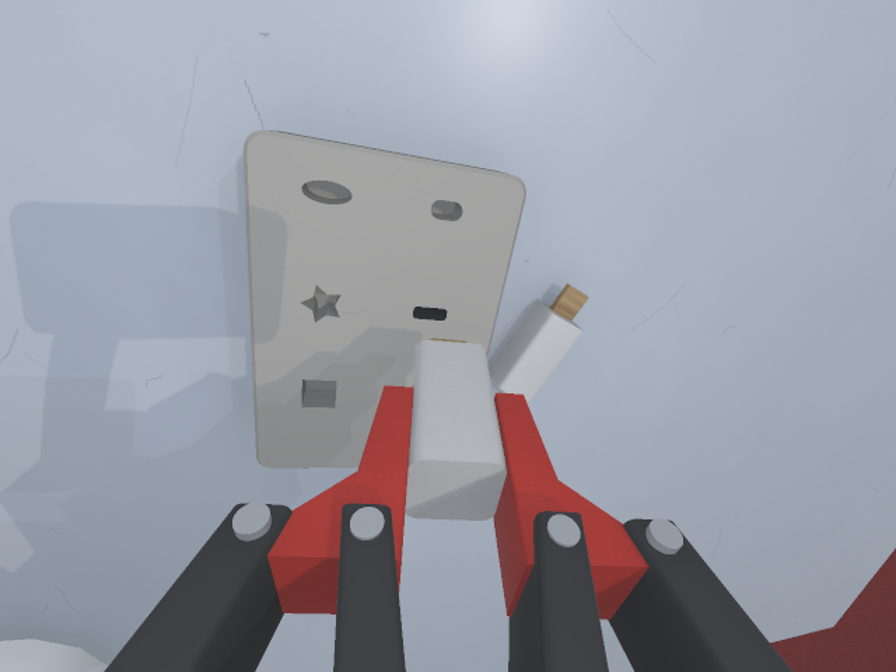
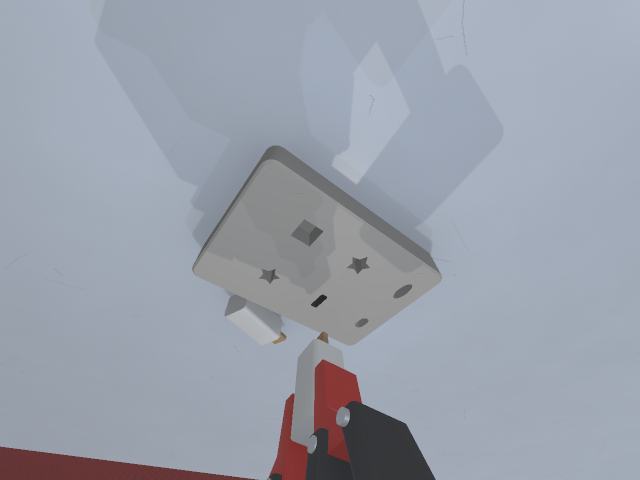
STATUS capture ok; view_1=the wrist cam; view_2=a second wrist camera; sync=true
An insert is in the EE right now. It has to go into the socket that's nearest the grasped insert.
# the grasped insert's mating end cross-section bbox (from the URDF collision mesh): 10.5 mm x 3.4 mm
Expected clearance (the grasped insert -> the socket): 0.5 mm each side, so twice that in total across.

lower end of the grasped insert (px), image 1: x=447, y=344
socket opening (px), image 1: x=430, y=313
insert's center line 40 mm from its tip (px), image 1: x=452, y=459
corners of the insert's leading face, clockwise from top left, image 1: x=430, y=337, x=465, y=340, x=464, y=350, x=429, y=347
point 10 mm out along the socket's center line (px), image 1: x=434, y=326
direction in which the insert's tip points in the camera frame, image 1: [-0.03, -0.55, 0.84]
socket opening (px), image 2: x=318, y=301
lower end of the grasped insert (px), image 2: x=320, y=338
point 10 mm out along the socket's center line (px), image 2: x=319, y=314
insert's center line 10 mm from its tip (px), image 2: x=320, y=353
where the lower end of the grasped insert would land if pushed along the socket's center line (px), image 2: x=319, y=303
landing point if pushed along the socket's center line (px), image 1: x=434, y=311
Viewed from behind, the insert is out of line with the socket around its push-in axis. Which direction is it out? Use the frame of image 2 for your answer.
Counterclockwise
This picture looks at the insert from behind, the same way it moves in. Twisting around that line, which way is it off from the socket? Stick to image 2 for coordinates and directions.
Counterclockwise.
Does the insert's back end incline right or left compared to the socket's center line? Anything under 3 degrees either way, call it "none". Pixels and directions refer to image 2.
none
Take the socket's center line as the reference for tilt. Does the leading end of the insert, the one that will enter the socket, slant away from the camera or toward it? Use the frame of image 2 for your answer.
away
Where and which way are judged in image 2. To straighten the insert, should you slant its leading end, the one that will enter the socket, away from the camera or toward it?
toward
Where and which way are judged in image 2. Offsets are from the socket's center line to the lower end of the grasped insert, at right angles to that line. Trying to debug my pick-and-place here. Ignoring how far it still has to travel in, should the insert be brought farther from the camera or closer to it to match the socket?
Closer
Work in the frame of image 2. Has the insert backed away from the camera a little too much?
Yes
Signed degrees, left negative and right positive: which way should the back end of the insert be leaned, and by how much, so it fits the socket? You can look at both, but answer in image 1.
+11.1°
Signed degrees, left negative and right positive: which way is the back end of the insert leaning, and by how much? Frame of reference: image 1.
-11.1°
